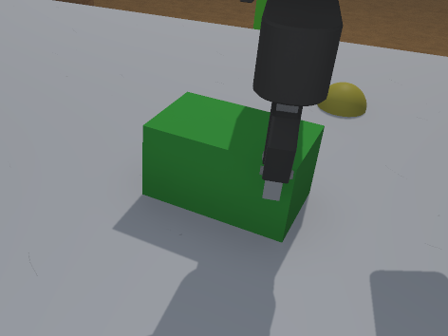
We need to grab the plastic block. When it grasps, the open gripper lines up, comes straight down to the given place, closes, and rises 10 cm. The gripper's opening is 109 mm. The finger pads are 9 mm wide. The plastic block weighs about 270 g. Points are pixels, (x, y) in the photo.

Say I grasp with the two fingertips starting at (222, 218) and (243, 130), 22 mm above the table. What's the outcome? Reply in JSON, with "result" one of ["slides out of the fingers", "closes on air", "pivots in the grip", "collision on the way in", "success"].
{"result": "success"}
